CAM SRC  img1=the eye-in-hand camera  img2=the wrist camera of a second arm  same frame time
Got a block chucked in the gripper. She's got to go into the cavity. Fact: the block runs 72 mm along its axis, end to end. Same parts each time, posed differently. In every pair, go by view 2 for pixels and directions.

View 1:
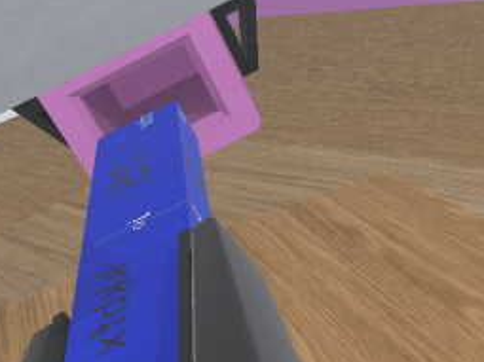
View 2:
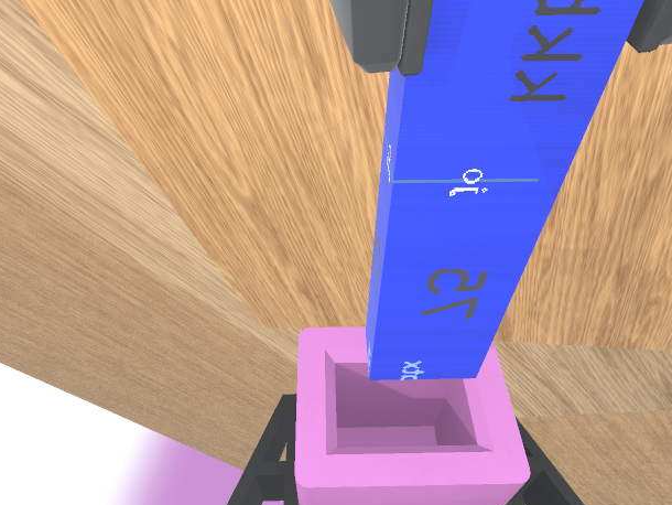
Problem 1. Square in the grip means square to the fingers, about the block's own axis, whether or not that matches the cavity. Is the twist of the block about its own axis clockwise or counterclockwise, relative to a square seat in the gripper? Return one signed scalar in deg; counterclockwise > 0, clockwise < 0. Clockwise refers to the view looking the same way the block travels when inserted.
-9
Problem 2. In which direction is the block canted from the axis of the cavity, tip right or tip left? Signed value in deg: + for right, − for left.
0
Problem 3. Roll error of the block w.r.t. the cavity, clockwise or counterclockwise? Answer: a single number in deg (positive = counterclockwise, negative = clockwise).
0
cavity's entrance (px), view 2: (403, 396)
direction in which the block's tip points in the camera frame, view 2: [0.00, 0.67, 0.74]

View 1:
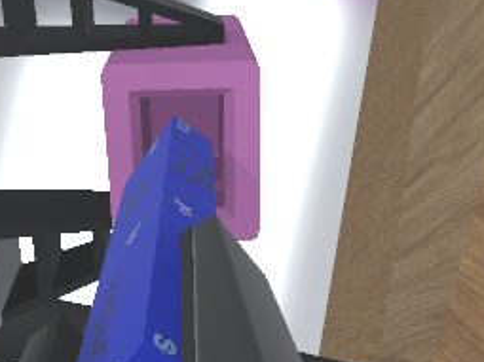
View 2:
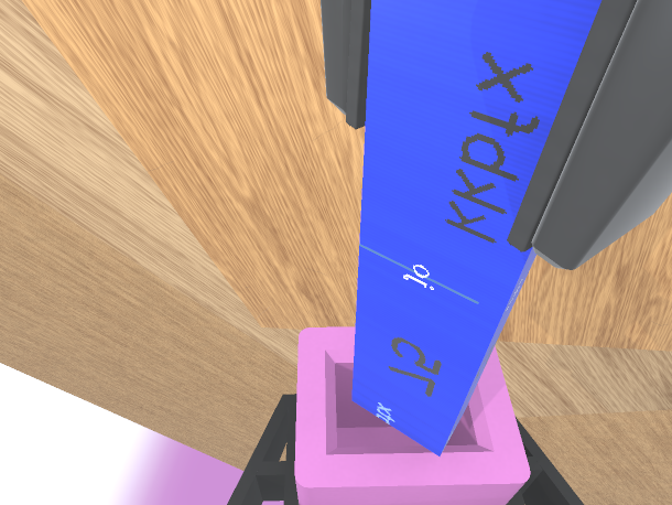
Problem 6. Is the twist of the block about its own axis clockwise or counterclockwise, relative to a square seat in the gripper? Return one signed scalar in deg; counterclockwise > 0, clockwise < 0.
19
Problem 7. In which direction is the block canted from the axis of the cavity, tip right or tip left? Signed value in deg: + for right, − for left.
1
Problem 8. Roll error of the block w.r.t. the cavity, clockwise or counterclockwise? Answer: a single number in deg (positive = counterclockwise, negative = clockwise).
-36
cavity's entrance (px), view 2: (403, 396)
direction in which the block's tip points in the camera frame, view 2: [0.01, 0.65, 0.76]
